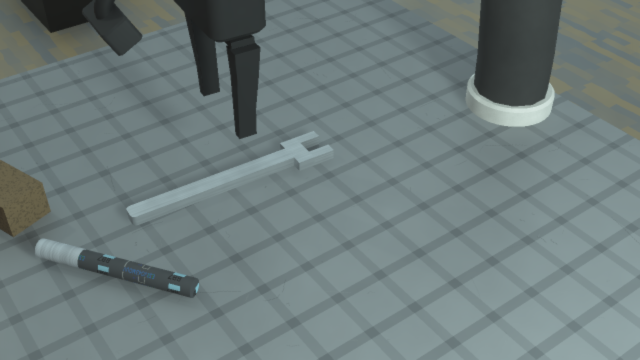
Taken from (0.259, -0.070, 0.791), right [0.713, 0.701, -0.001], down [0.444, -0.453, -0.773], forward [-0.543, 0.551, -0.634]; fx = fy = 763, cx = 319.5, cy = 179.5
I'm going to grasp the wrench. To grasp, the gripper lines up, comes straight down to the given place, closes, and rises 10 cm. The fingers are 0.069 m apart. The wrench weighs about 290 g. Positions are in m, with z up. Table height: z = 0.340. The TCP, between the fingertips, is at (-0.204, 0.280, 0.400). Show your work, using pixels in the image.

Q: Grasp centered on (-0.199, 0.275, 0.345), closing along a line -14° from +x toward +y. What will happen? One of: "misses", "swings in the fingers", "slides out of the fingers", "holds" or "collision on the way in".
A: Open fingertips: (215, 146) and (247, 184)
Their height above the table: 0.005 m
Way in: clear.
The fingers overlap it by 0.005 m from their tips.
Width at the pads: 0.016 m
Once gripped, the pads press on it head-on.
Weight: about 290 g
Center of mass: (241, 175), 0.001 m horizontally from the middle of where it's gripped
The pads can hold that.
Answer: holds
